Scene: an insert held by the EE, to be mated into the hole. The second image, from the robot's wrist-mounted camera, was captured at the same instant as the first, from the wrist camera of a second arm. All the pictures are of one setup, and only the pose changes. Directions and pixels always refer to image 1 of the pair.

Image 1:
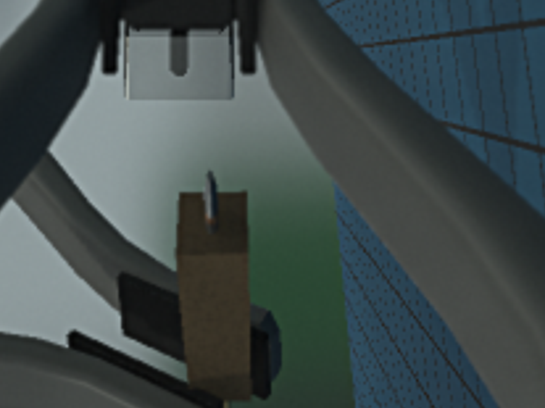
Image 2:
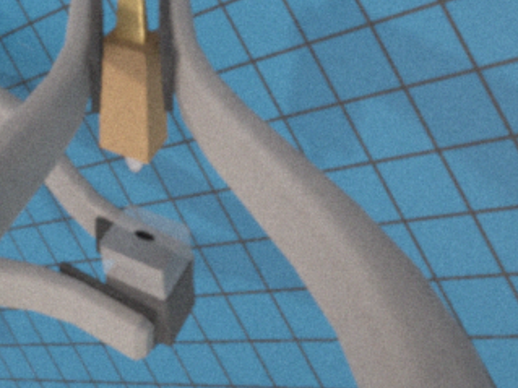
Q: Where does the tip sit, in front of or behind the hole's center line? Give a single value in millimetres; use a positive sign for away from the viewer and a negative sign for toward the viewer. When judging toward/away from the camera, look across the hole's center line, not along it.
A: -3

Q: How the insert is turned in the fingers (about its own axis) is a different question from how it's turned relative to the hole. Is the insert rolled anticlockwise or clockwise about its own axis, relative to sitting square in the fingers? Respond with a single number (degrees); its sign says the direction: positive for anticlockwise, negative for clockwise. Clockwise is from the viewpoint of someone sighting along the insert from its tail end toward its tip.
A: -29.3

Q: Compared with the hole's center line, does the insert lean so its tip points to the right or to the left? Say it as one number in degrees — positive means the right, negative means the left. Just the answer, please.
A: -3.0

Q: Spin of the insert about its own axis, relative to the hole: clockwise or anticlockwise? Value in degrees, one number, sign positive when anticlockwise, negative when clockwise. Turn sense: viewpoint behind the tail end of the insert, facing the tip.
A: 2.3

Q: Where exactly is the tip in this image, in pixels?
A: (210,175)

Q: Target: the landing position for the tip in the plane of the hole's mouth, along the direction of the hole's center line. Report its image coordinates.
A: (211,80)

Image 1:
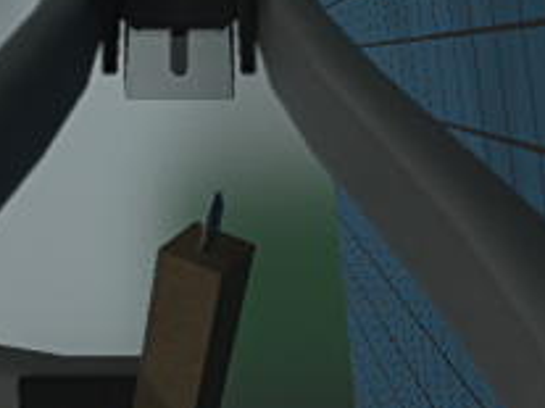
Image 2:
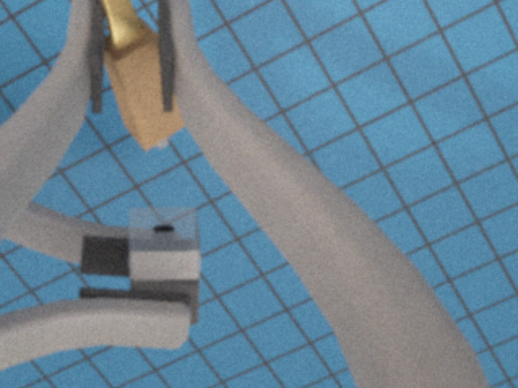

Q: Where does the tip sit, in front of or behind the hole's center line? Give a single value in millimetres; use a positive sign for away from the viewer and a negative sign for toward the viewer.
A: 0

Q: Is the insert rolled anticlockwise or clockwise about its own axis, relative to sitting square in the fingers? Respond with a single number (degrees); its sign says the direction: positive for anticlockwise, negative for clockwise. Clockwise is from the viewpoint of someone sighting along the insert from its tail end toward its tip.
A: 28.8

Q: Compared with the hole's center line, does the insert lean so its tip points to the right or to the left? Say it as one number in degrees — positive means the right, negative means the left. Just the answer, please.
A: 9.9

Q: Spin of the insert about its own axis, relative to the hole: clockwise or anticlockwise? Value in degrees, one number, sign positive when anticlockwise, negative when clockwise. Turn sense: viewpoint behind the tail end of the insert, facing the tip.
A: 27.6

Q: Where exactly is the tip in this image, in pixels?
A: (218,192)

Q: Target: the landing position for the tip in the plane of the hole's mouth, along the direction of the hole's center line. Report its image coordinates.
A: (219,64)
